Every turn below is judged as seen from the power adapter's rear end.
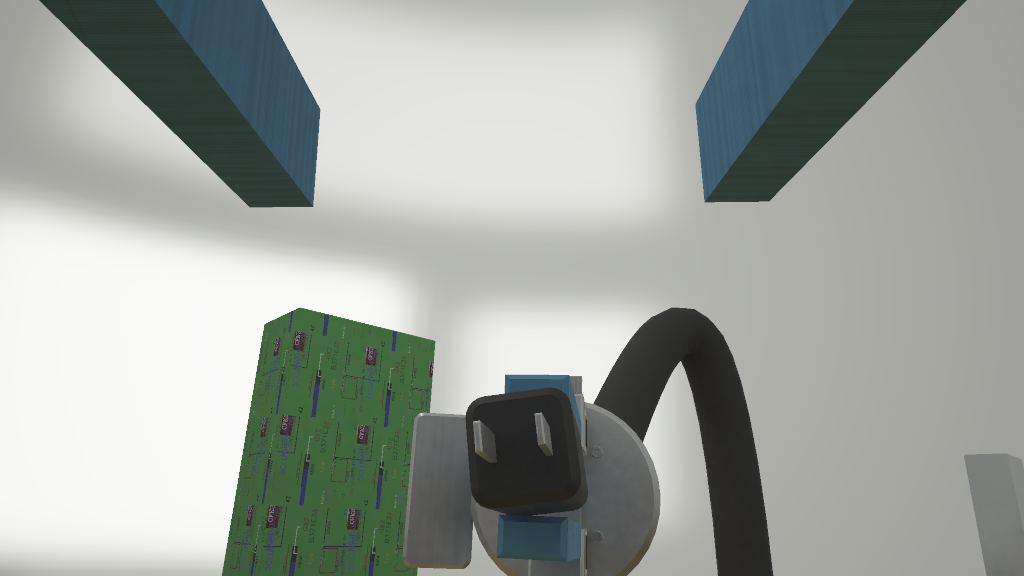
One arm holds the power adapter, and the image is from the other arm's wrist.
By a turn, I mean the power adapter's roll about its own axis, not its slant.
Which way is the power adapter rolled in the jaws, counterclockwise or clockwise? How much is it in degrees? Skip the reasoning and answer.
clockwise, 8.3°
